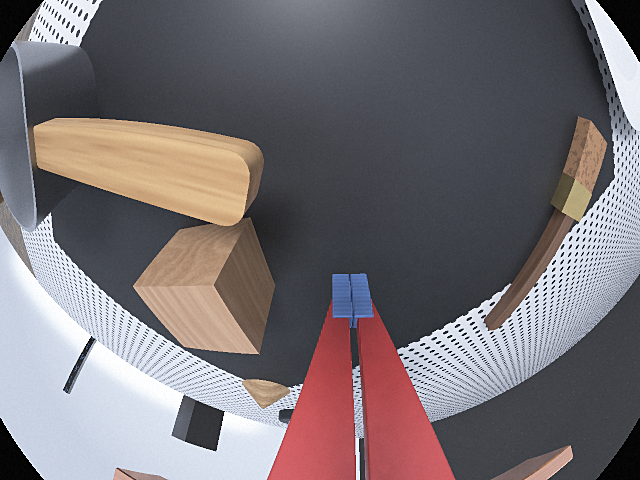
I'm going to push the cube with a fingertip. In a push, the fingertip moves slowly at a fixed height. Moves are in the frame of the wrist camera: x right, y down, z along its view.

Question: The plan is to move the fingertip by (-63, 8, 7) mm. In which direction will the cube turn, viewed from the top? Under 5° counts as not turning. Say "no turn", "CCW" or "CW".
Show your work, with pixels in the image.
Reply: The push goes from (348, 280) to (226, 289).
In the image, it goes mostly left.
The center of mass is at (211, 287).
The push's line passes through the center of mass.
Pushing left, through the center of mass, slides it with almost no turn.
Answer: no turn
